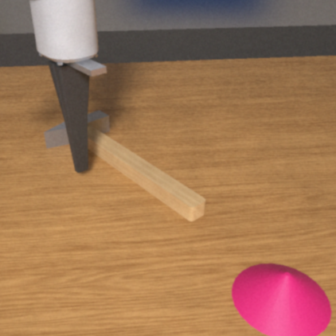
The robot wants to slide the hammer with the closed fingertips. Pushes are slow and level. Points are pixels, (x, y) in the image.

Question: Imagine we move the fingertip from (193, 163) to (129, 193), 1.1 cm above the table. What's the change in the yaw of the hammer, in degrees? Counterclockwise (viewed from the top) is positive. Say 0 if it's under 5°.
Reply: -20

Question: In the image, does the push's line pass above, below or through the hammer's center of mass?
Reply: Below it

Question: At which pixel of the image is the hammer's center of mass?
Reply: (88, 132)

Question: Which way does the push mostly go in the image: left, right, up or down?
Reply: left
